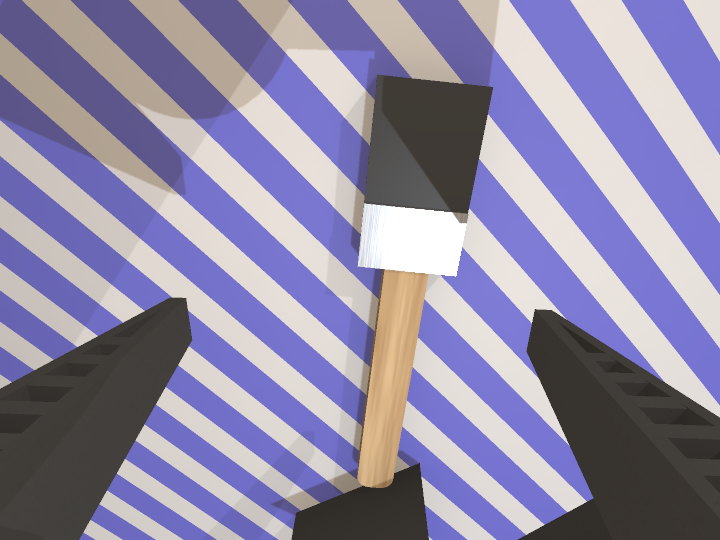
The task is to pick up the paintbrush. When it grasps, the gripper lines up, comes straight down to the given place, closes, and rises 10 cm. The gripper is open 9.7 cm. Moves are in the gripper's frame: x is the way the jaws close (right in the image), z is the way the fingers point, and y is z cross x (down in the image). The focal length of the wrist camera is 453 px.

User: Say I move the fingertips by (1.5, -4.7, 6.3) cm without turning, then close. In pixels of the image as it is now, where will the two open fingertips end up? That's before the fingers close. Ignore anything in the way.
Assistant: (276, 124) and (539, 131)

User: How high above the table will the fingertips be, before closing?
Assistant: 0.5 cm

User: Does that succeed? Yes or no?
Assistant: Yes

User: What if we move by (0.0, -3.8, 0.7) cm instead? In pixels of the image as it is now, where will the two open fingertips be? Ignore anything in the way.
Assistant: (181, 180) and (546, 190)

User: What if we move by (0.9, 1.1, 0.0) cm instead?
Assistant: (223, 353) and (553, 365)

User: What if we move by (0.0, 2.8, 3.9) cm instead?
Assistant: (235, 332) and (485, 340)

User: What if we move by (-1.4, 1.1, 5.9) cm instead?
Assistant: (212, 270) and (446, 277)
